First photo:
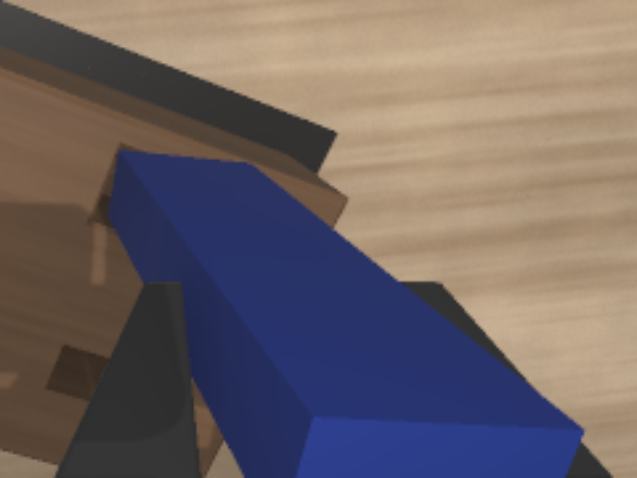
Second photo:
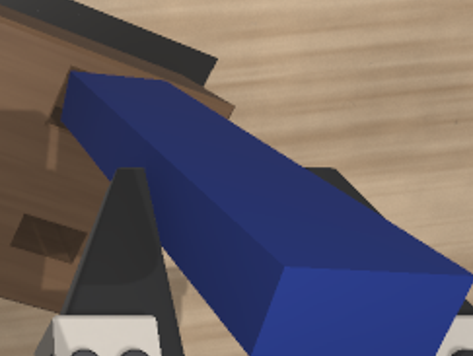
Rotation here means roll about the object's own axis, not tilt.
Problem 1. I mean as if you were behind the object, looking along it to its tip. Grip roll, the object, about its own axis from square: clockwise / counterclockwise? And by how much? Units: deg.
Clockwise, 8 degrees
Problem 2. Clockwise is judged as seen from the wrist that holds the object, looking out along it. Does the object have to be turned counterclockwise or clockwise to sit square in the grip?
Counterclockwise
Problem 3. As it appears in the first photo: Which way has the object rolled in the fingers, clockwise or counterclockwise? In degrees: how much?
Clockwise, 8 degrees
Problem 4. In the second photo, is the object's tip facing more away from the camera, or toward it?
Away
